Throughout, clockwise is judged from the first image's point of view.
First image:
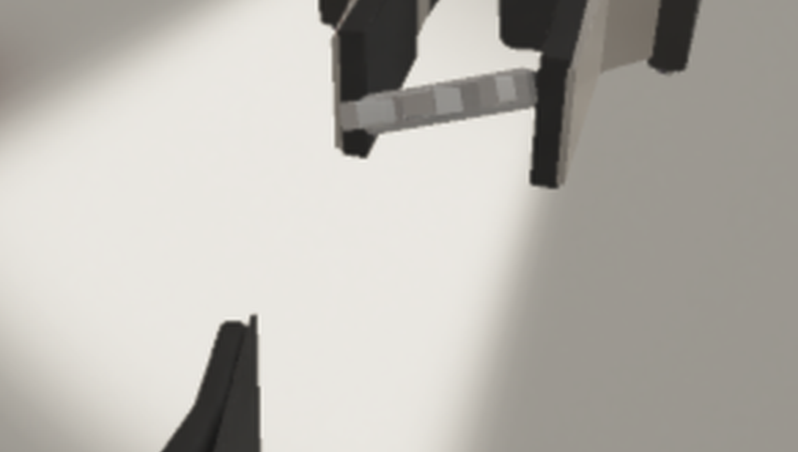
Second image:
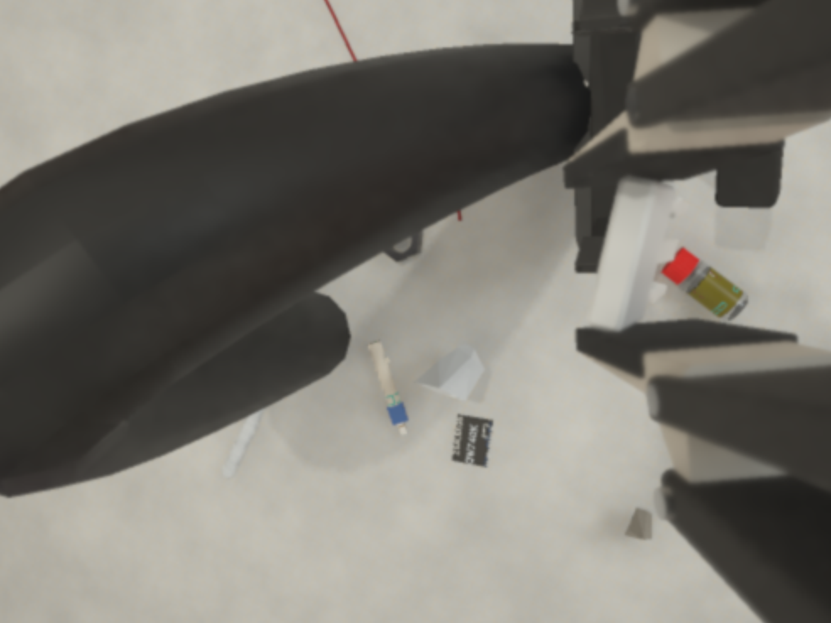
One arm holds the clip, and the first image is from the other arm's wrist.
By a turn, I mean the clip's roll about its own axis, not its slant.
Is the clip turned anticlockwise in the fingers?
Yes

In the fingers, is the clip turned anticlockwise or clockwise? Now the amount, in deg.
18° anticlockwise
